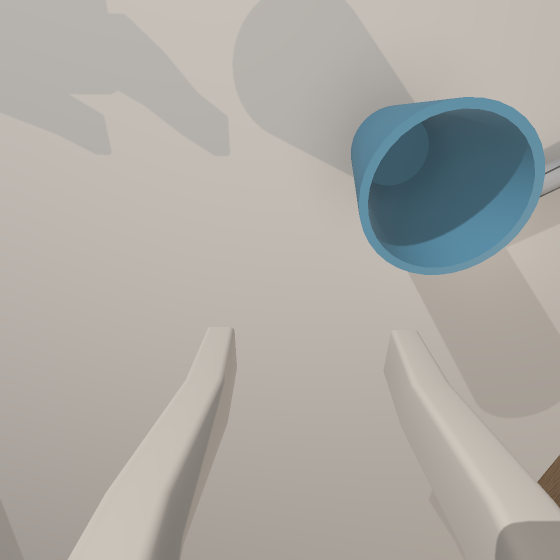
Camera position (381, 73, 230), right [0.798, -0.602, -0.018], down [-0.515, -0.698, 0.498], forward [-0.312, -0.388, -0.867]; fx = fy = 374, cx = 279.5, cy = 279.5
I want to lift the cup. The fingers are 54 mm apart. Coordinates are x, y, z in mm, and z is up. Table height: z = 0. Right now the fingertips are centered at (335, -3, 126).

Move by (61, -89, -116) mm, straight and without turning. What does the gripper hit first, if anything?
Nothing
